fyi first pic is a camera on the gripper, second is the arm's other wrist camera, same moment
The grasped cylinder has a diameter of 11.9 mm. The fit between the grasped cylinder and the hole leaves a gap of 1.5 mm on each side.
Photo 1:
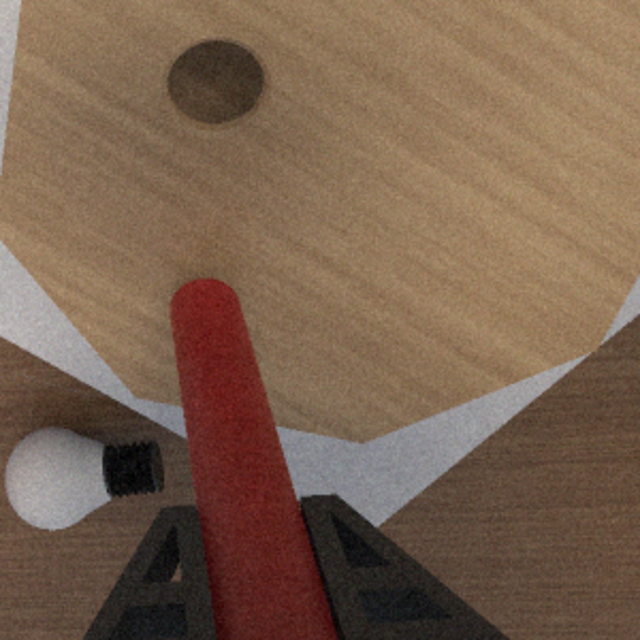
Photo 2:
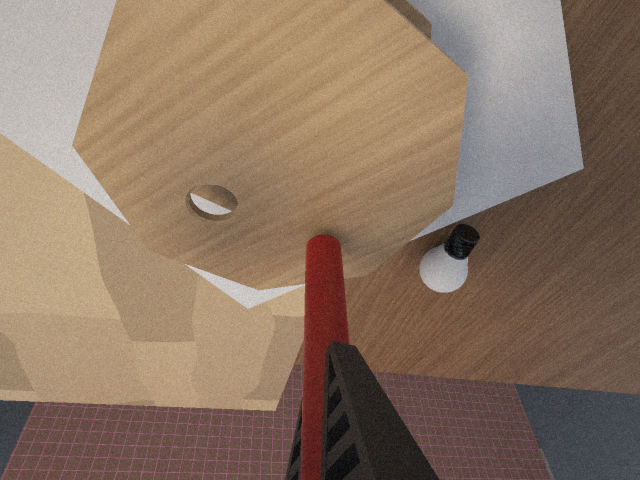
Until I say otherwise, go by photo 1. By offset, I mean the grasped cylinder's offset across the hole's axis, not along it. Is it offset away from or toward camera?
Away
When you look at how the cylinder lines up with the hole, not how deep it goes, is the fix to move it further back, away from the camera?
No
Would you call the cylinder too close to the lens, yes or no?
No
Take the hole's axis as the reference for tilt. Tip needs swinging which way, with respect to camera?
Toward the camera.
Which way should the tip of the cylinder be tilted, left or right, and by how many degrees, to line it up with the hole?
Right, 6 degrees
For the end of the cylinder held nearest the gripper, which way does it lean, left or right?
right
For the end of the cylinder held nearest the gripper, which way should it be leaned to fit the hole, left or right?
left
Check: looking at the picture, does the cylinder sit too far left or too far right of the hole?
Too far left
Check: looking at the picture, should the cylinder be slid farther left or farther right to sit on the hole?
Farther right
